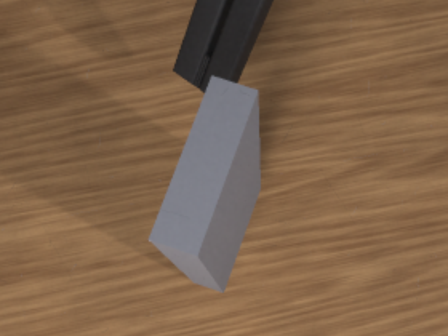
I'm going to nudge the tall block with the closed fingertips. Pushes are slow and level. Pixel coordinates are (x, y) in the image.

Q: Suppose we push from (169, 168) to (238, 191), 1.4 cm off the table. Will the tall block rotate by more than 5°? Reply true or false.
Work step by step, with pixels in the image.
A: In the image, it goes mostly right.
The center of mass is at (219, 207). Projected to the push's height, it's at (226, 229).
The push's line passes above the center of mass.
Pushing right, above the center of mass, turns it clockwise.
Answer: true
